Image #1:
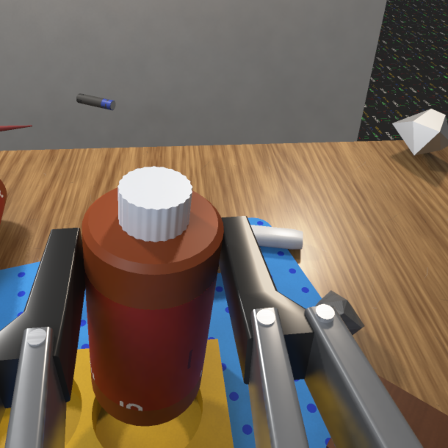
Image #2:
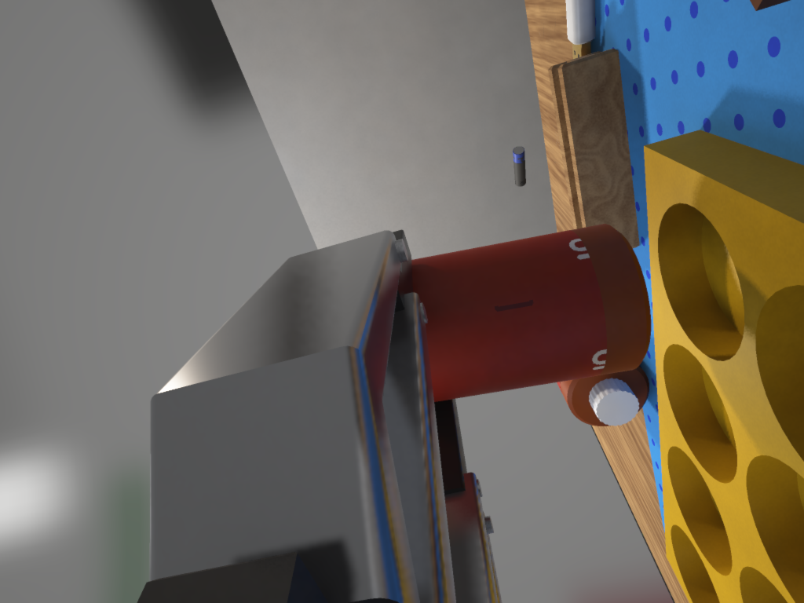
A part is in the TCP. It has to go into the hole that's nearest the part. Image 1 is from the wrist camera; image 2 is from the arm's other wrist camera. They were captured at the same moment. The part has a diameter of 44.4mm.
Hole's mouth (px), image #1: (147, 405)
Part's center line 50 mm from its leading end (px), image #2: (456, 324)
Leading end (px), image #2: (620, 295)
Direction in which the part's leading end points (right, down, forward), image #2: [0.98, -0.18, -0.09]
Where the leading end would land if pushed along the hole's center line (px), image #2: (693, 277)
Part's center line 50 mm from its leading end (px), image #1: (150, 288)
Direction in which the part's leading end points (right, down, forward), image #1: [-0.08, 0.84, 0.54]

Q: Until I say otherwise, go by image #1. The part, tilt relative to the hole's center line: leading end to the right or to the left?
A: Left

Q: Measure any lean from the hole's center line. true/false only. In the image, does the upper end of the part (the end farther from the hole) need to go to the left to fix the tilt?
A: true

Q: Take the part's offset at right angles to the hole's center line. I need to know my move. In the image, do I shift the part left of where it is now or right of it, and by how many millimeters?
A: Left of it, 1 mm

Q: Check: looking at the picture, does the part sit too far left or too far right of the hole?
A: Too far right
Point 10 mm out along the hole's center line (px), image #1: (146, 391)
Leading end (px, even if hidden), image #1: (147, 373)
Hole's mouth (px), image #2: (695, 282)
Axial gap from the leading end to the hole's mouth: 21 mm
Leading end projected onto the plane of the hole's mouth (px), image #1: (150, 402)
